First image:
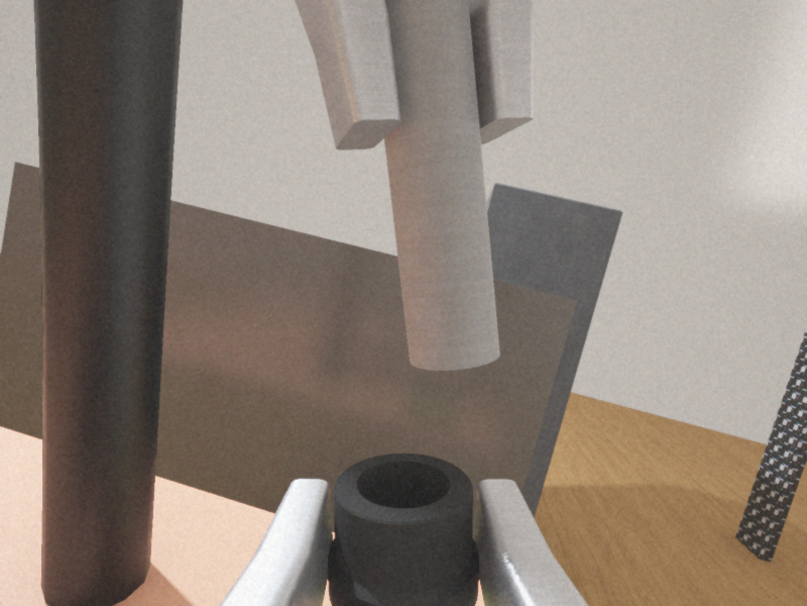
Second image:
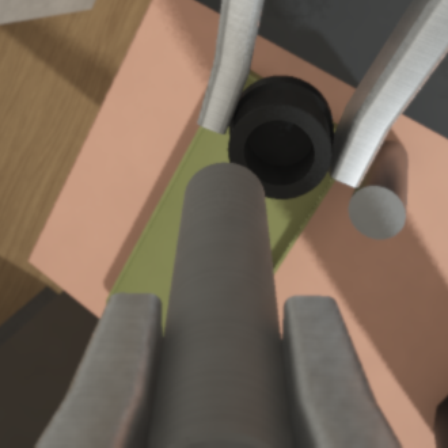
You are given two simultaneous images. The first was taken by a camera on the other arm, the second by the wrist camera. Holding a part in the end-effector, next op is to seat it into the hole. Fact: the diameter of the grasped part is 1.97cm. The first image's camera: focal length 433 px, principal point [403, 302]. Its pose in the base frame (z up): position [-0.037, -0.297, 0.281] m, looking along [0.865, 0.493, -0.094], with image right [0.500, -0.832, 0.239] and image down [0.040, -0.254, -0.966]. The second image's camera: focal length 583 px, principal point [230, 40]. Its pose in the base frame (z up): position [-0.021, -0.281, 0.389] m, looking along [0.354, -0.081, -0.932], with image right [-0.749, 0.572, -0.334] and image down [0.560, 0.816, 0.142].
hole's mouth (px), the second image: [279, 153]
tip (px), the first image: [454, 357]
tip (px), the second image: [224, 199]
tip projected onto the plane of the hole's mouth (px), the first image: [453, 471]
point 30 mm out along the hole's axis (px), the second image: [274, 208]
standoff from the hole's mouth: 0.0262 m
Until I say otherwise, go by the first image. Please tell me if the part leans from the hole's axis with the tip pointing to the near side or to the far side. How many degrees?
far side, 2°
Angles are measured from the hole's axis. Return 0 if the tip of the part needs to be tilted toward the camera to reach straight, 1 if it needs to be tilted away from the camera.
0
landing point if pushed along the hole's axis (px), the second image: [236, 153]
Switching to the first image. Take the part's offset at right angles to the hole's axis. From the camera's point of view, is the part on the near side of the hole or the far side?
The far side.
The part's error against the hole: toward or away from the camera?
Away
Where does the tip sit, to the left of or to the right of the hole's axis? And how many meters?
right, 0.0109 m
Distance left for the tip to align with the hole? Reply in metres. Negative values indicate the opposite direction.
+0.0109
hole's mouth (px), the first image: [403, 482]
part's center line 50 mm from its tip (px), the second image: [221, 359]
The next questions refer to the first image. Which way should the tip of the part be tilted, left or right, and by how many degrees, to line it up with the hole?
Left, 6 degrees
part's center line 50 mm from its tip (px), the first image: [430, 122]
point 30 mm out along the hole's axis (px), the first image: [403, 344]
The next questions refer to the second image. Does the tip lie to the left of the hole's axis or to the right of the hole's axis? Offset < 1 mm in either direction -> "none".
left
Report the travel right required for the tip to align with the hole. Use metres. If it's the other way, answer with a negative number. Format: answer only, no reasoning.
+0.0120
